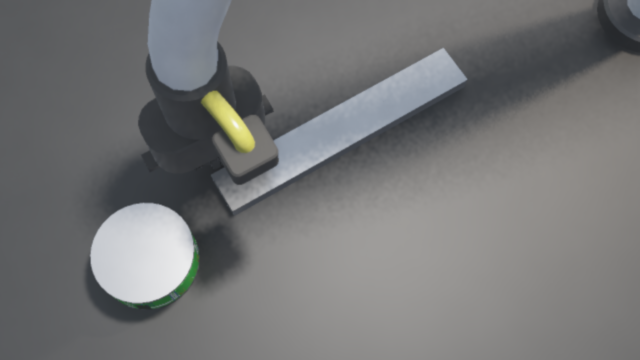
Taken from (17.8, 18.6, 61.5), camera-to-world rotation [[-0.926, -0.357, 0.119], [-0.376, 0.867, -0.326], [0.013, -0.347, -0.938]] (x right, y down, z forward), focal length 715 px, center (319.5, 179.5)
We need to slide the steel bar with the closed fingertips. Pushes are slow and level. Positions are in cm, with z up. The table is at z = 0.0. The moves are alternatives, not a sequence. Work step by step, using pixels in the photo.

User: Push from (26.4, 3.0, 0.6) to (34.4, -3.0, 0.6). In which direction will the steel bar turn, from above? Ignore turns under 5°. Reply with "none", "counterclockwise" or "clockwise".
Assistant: Center of mass: (342, 129)
Path: (287, 231) to (233, 142)
Looking along the push, its line passes 9.4 cm left of the center of mass.
Pushing on the left turns it clockwise.
Answer: clockwise

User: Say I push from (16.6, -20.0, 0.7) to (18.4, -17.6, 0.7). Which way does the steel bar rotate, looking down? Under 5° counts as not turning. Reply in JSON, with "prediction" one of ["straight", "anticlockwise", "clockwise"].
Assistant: Center of mass: (342, 129)
Path: (472, 57) to (447, 70)
The line of the push goes through the center of mass.
That leaves almost no lever to turn it.
Answer: {"prediction": "straight"}
